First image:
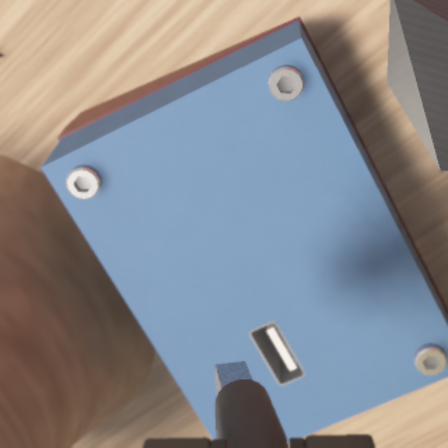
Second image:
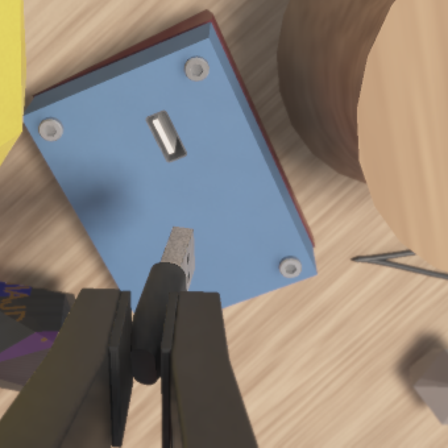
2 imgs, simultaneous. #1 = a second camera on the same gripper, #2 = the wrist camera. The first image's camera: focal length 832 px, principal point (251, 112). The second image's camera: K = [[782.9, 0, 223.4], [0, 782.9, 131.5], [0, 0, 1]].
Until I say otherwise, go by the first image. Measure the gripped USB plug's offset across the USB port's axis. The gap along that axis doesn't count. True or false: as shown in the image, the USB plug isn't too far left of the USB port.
False
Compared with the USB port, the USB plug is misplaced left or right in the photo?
Left
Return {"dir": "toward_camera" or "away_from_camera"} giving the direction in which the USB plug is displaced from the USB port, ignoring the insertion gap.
{"dir": "toward_camera"}
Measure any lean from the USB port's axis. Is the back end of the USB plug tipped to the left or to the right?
right
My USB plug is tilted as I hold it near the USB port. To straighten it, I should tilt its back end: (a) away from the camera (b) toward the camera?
a
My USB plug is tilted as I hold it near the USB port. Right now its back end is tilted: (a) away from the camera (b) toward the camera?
b
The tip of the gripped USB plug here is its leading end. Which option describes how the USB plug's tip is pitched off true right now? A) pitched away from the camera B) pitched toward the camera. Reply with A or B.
A
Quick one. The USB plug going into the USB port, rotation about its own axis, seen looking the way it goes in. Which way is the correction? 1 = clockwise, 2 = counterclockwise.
2
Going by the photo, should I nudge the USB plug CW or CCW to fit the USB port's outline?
Nudge it 25.0° CCW.
